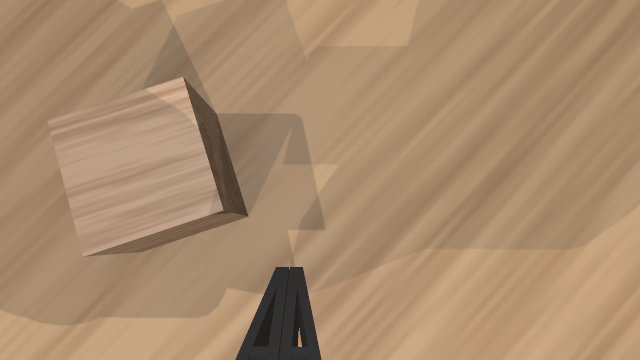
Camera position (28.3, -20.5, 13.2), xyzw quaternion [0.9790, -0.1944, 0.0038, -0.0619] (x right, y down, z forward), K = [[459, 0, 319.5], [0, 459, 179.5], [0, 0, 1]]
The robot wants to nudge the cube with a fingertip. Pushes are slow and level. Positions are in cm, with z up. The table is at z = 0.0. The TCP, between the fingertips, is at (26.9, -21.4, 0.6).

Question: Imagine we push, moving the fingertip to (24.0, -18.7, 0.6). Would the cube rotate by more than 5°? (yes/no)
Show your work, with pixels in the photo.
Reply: The push goes from (290, 286) to (157, 233).
In the photo, it goes mostly left.
The center of mass is at (160, 174). Projected to the push's height, it's at (173, 179).
The push's line passes below the center of mass.
Pushing left, below the center of mass, turns it clockwise.
Answer: yes
